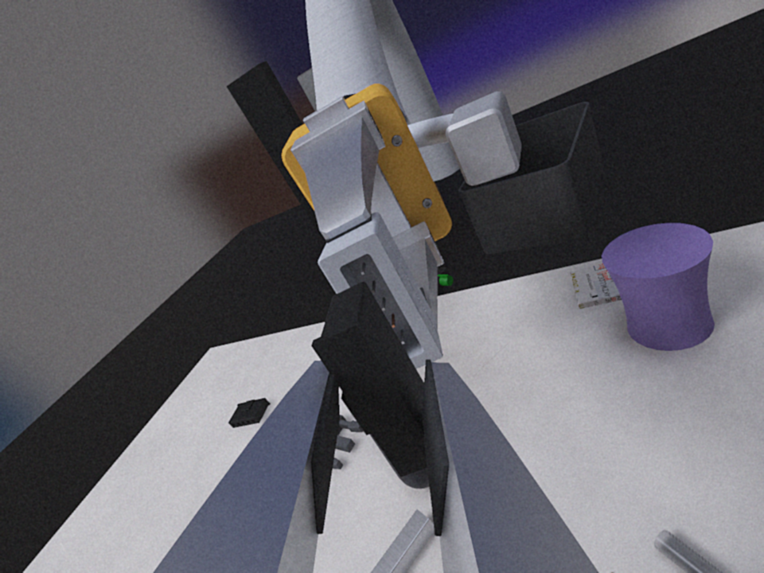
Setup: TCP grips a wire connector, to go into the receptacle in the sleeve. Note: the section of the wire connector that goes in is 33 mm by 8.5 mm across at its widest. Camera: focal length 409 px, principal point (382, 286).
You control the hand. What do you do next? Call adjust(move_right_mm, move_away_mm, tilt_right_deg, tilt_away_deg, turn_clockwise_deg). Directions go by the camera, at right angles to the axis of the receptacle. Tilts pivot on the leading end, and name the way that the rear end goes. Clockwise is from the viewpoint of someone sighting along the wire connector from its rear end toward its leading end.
adjust(0.0, -0.1, 0, 0, 0)
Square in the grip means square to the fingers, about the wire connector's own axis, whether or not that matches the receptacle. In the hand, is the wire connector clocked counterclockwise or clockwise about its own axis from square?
Counterclockwise
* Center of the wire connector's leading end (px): (382, 345)
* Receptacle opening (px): (383, 311)
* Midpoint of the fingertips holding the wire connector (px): (381, 389)
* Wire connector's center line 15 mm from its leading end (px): (381, 385)
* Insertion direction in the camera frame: [0.02, -0.39, 0.92]
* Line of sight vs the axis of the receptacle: 26.6°
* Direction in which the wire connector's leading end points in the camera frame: [0.02, -0.39, 0.92]
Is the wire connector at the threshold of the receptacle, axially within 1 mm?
No
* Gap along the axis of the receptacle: 17.6 mm
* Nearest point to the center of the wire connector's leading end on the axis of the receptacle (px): (382, 345)
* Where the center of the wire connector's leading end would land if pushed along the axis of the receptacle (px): (383, 311)
